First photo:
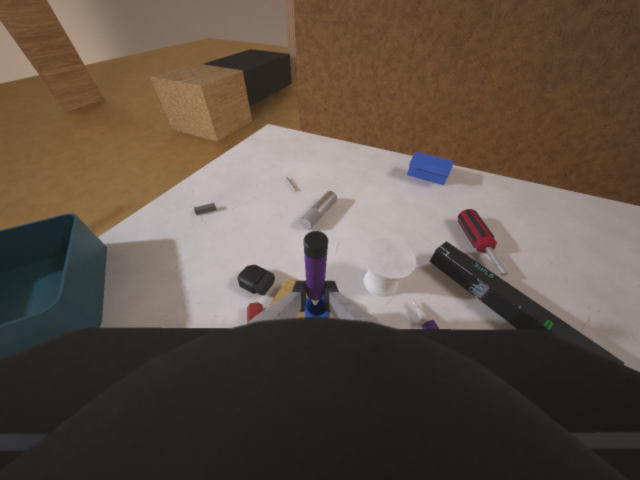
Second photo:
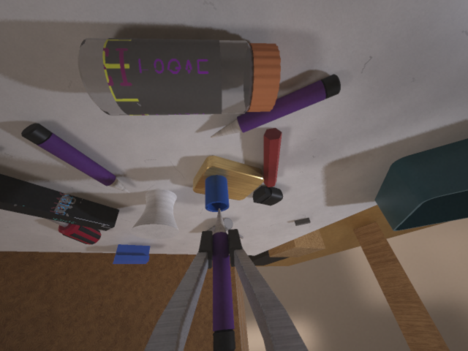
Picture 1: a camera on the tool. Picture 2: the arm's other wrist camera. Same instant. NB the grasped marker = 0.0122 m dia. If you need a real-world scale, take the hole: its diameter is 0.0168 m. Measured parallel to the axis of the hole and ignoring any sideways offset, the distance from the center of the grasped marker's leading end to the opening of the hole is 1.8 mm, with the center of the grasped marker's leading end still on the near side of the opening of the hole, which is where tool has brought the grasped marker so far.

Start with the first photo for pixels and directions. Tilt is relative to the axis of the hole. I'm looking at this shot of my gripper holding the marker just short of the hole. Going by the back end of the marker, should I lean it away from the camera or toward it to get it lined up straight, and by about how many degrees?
Away from the camera, 8.0°

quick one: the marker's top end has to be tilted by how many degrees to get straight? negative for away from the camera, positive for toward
-8.0°

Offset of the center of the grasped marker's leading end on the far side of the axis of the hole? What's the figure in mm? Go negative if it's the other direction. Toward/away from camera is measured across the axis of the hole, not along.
-0.2
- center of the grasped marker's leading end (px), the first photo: (315, 304)
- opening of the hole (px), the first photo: (317, 305)
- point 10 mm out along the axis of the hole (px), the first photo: (317, 299)
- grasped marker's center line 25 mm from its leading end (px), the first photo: (315, 292)
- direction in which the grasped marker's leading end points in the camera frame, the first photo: [-0.02, 0.57, 0.82]
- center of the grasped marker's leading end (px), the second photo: (219, 208)
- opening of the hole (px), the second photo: (217, 207)
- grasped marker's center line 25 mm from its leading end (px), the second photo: (220, 236)
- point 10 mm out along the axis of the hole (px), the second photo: (217, 217)
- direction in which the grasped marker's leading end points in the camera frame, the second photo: [-0.09, -0.73, 0.68]
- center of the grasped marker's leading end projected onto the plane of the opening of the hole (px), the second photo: (219, 206)
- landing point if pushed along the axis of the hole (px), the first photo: (315, 305)

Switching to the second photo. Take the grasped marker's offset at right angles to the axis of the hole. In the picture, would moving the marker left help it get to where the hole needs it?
Yes
